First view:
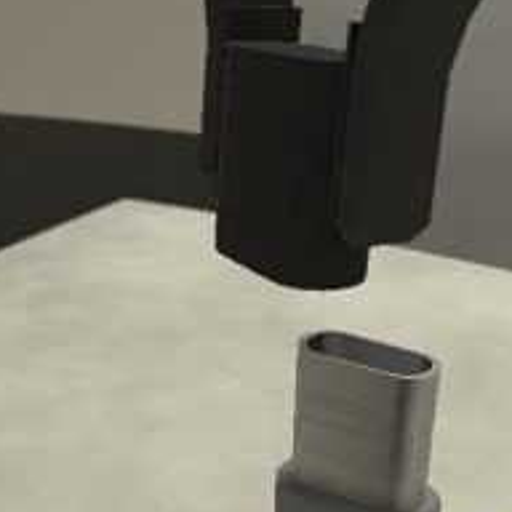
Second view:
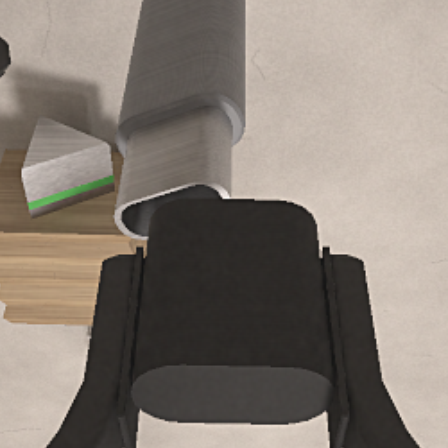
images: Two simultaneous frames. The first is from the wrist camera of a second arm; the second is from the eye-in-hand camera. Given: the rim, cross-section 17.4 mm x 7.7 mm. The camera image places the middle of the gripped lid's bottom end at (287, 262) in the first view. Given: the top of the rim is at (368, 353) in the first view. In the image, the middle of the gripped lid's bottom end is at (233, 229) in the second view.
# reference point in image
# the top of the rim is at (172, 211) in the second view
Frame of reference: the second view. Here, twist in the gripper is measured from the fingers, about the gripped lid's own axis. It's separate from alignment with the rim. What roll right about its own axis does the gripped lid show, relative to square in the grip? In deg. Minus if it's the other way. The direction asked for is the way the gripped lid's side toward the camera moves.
+2
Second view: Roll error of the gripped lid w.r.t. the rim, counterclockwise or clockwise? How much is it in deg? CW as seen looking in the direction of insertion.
clockwise, 25 degrees
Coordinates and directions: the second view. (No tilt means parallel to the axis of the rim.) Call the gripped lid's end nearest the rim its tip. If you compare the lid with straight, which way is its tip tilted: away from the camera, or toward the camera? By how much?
Toward the camera, 2 degrees
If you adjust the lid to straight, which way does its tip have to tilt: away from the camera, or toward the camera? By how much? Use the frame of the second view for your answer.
Away from the camera, 2 degrees
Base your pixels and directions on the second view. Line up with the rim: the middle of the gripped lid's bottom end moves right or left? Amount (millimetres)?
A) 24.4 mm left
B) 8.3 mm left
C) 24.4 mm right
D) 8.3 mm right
B
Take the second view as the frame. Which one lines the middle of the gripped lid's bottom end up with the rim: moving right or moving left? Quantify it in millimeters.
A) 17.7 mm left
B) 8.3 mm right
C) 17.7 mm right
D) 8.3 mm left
D
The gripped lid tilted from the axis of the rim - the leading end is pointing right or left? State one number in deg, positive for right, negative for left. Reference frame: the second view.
-1
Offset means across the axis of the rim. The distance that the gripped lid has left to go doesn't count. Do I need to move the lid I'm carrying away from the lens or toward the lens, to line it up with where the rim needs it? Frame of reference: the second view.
I need to move it away from the lens.
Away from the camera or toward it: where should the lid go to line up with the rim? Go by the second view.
Away from it
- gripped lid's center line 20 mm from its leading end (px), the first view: (302, 87)
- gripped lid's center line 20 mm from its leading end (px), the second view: (233, 363)
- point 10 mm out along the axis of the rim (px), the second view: (166, 263)
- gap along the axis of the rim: 9.2 mm
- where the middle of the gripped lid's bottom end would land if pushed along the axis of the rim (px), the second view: (233, 182)
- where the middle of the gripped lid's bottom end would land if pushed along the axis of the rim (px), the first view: (284, 336)
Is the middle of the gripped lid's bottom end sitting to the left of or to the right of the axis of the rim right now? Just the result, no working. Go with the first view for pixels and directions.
left
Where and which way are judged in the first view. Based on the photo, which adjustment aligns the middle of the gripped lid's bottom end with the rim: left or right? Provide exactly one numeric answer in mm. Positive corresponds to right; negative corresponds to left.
+9.8
